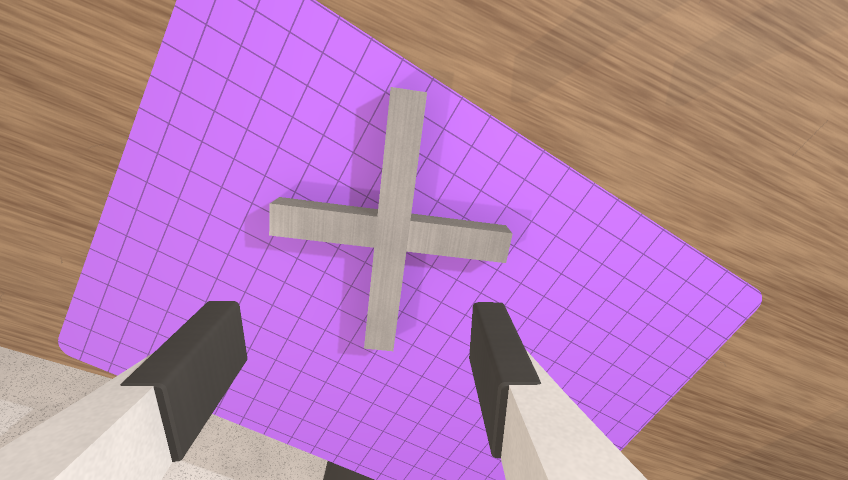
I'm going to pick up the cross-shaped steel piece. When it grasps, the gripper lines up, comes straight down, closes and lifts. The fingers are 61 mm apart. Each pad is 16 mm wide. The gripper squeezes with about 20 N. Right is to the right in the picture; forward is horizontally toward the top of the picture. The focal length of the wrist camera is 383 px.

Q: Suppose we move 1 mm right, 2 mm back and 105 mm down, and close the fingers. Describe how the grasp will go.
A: A finger hits the cross-shaped steel piece on the way in.

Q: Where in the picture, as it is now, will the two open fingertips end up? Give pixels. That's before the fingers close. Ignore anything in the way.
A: [328, 225] and [442, 227]

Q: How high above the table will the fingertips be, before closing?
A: 5 mm

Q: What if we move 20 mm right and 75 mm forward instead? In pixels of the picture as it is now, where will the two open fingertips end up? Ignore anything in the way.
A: [288, 13] and [579, 22]

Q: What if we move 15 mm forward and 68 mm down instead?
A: [305, 212] and [448, 214]

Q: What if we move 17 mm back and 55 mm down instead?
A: [304, 295] and [449, 295]
